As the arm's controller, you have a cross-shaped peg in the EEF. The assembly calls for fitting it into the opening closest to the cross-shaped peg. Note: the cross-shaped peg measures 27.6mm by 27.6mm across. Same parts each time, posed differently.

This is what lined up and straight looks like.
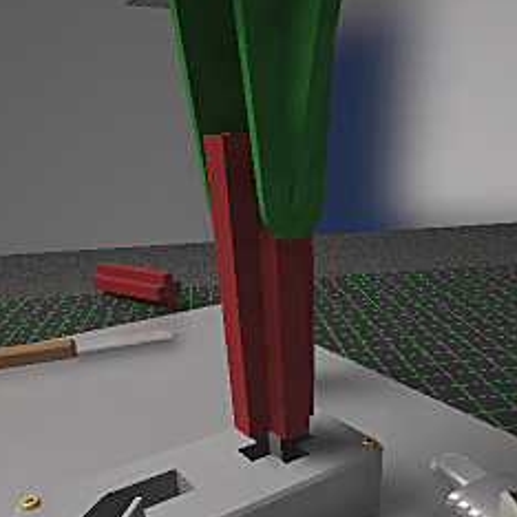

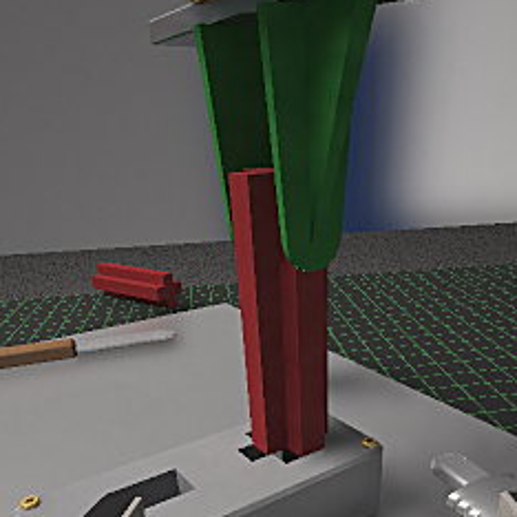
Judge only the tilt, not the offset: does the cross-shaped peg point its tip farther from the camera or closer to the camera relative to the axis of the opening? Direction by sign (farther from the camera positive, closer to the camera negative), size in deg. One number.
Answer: 0
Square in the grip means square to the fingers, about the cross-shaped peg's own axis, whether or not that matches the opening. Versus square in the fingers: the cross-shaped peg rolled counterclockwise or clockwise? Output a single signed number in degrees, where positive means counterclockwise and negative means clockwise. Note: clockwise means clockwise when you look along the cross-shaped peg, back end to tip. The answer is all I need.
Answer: 0
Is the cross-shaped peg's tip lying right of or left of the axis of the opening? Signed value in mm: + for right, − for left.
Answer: 5.5
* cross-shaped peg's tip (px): (290, 438)

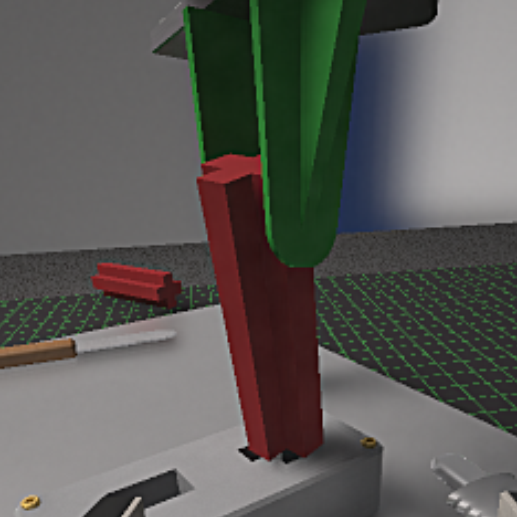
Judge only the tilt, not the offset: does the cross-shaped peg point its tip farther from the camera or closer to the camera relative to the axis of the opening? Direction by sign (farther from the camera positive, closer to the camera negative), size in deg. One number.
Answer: 11
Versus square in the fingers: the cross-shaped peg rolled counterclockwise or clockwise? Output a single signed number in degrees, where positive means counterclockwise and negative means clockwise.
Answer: 12
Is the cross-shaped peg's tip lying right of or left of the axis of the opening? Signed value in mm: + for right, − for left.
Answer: 3.7
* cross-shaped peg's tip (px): (286, 435)
